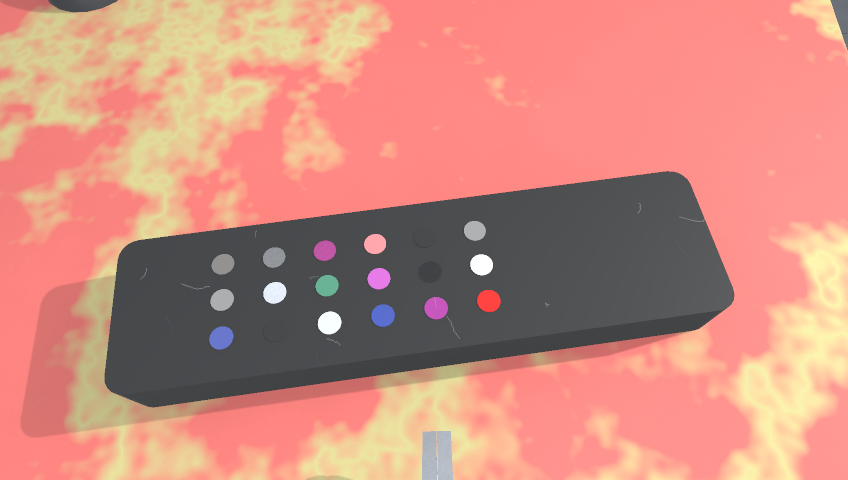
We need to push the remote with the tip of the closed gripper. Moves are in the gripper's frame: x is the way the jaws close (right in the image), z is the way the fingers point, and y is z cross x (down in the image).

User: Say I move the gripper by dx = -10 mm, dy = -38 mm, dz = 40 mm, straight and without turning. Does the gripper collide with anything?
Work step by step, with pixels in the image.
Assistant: Path of the gripper's tip: (437, 454) to (401, 267)
Height above the table: 14 mm to 17 mm
After 24 mm, a finger hits the remote at (410, 353).
Answer: Yes
